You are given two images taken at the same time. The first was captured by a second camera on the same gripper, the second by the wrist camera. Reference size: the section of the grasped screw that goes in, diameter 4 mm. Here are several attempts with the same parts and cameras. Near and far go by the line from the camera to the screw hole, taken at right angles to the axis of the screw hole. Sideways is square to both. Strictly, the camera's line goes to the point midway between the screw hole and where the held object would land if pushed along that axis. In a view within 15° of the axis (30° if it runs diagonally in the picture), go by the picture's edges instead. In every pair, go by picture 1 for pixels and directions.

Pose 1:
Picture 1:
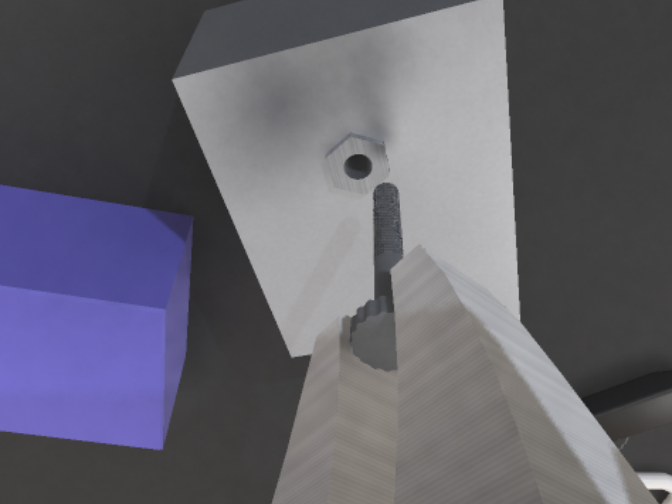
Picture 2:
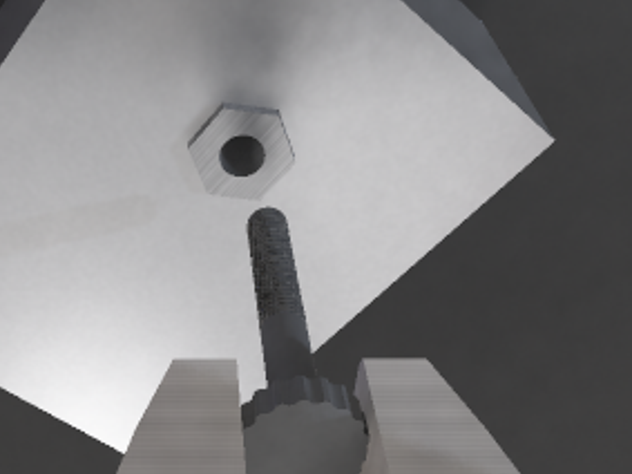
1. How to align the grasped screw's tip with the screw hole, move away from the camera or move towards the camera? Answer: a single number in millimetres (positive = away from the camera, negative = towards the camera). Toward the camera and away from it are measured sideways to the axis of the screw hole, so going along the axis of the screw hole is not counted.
-0.9

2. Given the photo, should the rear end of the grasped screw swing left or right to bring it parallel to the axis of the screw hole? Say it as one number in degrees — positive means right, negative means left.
+2.0

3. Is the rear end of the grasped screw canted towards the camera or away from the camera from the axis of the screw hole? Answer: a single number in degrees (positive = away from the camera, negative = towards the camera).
-2.1
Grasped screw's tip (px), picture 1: (385, 193)
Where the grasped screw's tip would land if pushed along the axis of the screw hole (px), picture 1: (383, 169)
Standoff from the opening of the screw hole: 7.0 mm

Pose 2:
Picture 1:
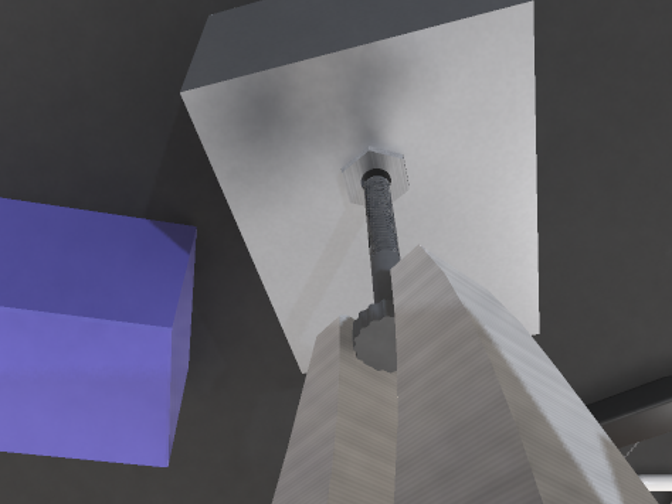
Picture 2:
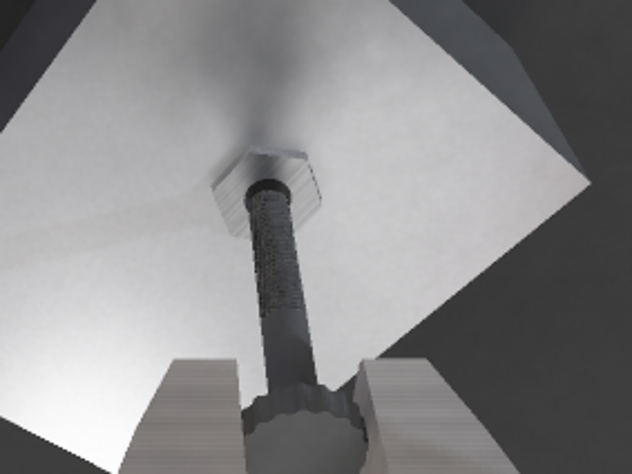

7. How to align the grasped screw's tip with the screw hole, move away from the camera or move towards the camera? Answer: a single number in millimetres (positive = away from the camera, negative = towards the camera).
0.0

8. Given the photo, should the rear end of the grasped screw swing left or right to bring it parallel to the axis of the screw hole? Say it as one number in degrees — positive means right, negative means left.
0.0

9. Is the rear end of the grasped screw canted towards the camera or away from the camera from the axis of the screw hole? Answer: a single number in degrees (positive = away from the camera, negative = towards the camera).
0.0
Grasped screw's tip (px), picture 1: (376, 186)
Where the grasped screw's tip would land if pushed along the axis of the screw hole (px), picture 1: (375, 181)
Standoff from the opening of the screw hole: 1.4 mm

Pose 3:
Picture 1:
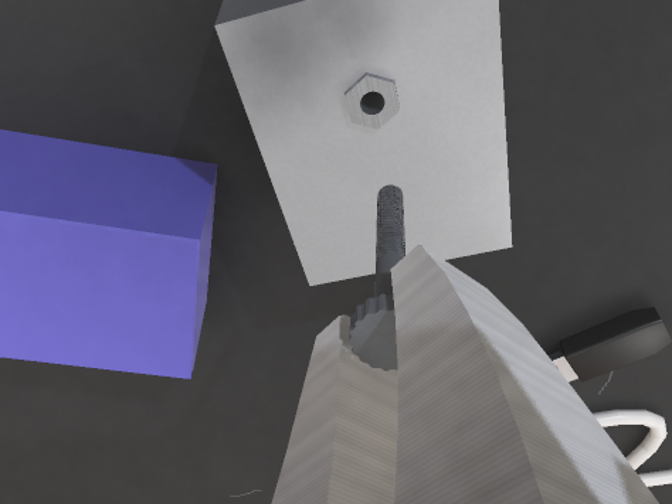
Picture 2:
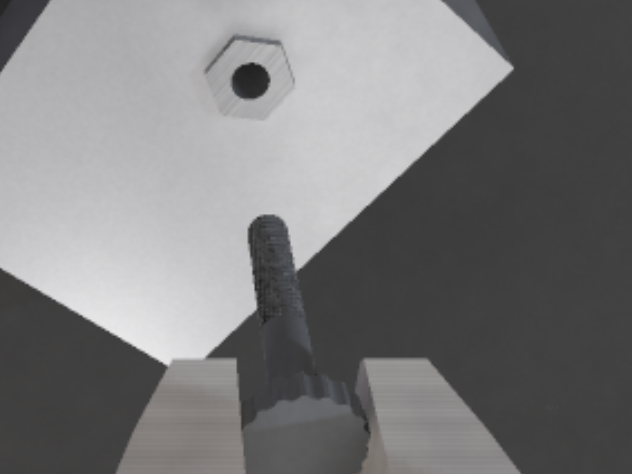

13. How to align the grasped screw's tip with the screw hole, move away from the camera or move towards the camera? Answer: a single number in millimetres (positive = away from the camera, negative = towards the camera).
-1.0

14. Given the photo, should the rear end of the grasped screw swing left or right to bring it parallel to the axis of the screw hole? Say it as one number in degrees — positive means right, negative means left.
+4.0

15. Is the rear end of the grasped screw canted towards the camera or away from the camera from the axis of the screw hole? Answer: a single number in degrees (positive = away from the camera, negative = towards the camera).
-4.5
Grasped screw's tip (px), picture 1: (390, 195)
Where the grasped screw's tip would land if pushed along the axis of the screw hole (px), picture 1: (377, 107)
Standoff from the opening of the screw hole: 29.5 mm

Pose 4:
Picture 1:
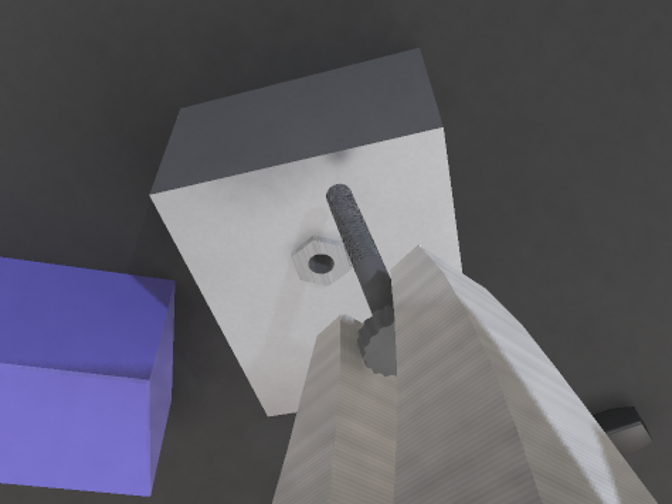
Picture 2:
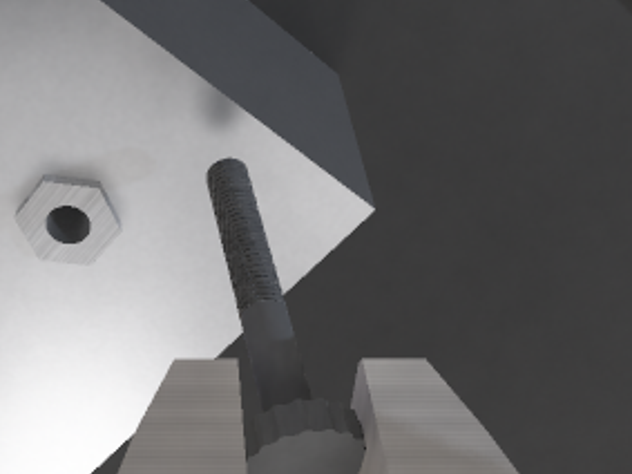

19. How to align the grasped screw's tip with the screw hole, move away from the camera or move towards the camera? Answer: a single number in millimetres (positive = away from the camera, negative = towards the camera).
+17.6

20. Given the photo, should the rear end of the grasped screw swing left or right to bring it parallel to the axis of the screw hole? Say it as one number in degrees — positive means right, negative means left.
-12.0

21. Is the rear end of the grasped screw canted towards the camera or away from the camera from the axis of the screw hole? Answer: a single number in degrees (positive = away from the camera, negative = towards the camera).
-0.5
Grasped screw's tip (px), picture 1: (338, 194)
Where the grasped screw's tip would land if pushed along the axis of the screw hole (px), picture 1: (337, 177)
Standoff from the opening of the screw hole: 4.7 mm

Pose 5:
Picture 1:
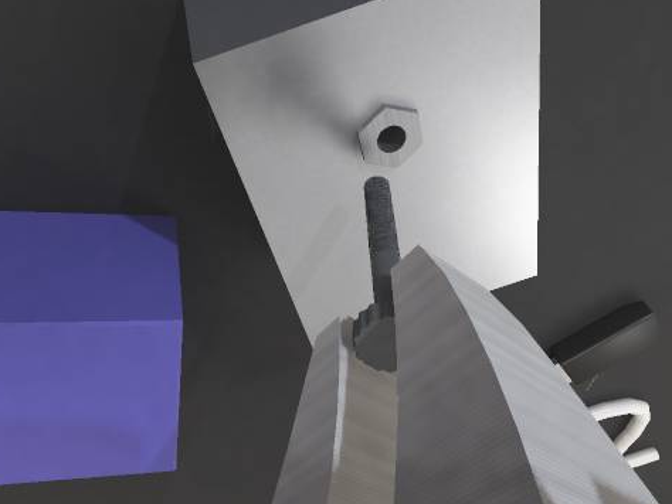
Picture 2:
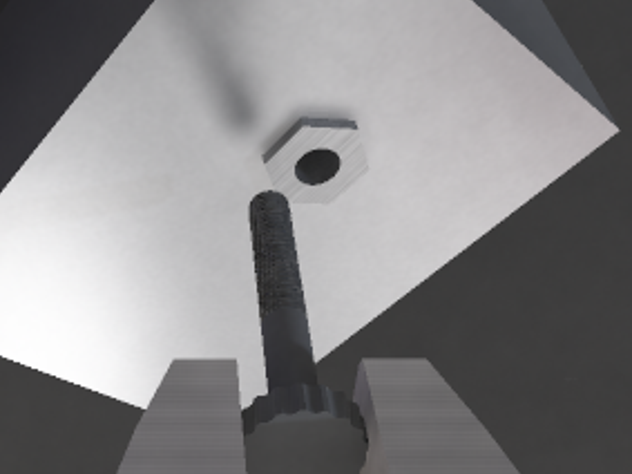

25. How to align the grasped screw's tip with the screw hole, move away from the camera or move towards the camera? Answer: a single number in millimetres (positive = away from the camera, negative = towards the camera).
-2.5

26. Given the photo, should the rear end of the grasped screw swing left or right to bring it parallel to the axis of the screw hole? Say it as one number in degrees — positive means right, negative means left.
+10.0

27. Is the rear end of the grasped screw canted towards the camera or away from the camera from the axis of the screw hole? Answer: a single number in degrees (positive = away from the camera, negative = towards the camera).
-6.3
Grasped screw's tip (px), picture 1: (376, 186)
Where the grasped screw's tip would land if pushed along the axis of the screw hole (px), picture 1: (367, 168)
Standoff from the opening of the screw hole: 5.2 mm
